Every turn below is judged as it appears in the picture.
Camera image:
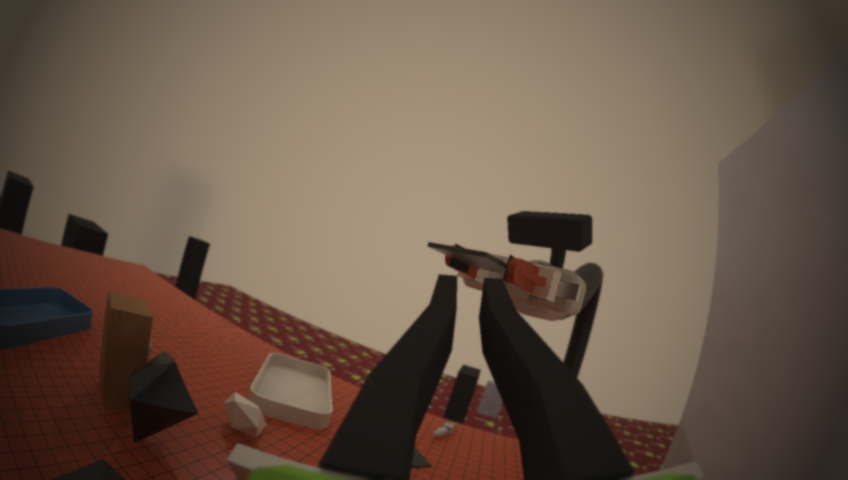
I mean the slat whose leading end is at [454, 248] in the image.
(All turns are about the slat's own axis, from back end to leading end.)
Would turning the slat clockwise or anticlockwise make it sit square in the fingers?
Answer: Clockwise
